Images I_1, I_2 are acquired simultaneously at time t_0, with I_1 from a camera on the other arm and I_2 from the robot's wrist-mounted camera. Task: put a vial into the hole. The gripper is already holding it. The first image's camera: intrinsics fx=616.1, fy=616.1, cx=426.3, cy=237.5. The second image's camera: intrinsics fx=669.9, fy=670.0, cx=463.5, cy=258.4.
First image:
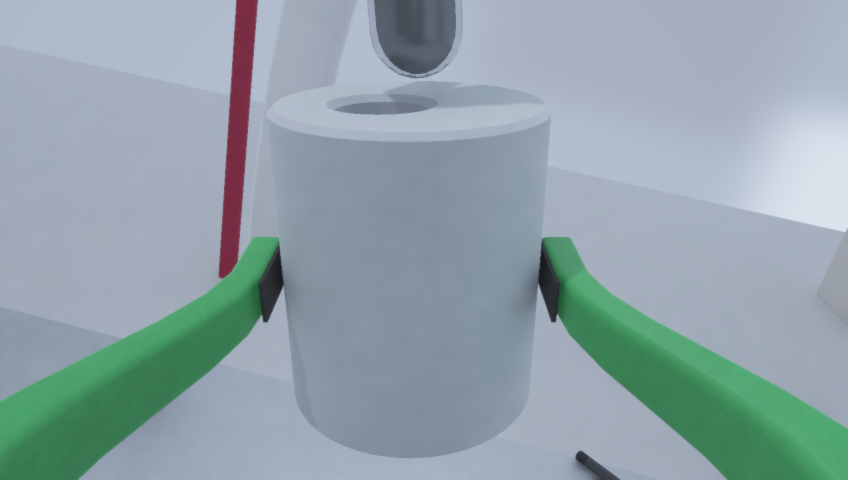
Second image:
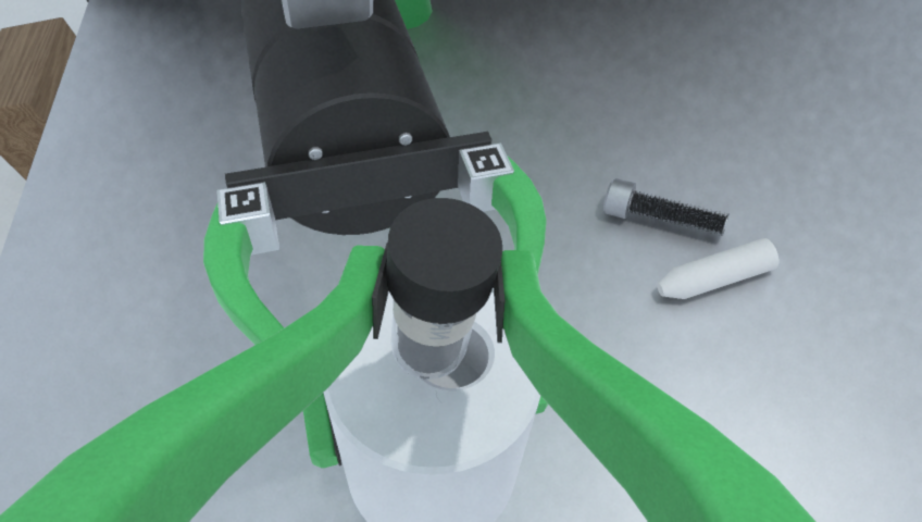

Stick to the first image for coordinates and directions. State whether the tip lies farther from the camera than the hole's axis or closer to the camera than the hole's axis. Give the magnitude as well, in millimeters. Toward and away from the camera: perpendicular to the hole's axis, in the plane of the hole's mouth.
2.2 mm farther
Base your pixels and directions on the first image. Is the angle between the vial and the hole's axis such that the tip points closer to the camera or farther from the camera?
closer
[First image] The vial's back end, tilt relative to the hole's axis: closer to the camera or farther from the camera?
farther
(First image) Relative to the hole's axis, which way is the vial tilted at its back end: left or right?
left
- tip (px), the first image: (419, 77)
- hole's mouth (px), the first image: (381, 103)
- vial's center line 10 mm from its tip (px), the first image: (416, 23)
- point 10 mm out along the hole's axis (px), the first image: (380, 50)
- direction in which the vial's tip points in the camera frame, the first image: [0.06, 0.94, 0.32]
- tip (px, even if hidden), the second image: (426, 357)
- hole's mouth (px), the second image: (452, 351)
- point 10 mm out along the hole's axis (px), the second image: (453, 331)
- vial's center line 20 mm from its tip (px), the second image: (433, 317)
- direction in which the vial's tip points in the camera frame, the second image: [-0.12, 0.57, 0.81]
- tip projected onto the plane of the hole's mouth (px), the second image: (426, 366)
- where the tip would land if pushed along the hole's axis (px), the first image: (419, 101)
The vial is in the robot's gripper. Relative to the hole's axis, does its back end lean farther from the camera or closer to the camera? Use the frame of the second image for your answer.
closer
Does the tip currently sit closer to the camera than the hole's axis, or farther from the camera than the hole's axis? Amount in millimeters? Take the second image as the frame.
4.5 mm closer
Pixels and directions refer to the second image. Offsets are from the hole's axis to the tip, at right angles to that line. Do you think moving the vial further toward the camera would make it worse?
Yes
